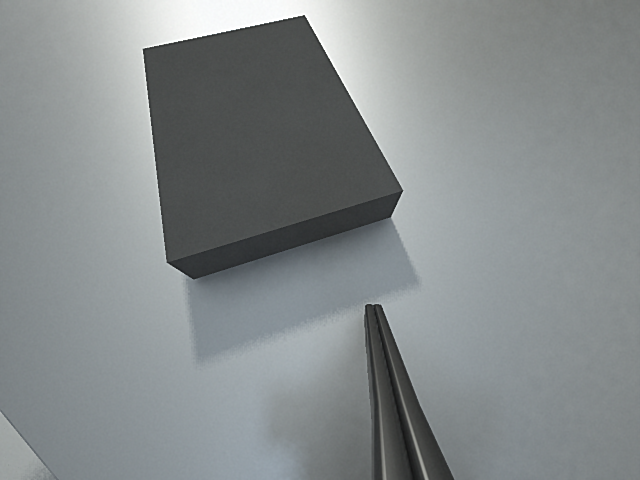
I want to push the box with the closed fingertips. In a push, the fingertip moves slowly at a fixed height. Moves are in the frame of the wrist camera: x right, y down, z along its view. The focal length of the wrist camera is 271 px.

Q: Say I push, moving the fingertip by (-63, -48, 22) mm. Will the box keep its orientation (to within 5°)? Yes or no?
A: No

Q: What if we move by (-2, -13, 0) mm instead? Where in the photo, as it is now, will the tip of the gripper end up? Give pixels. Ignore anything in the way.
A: (368, 282)

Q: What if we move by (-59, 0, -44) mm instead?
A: (208, 349)

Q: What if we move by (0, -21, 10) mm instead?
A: (368, 264)
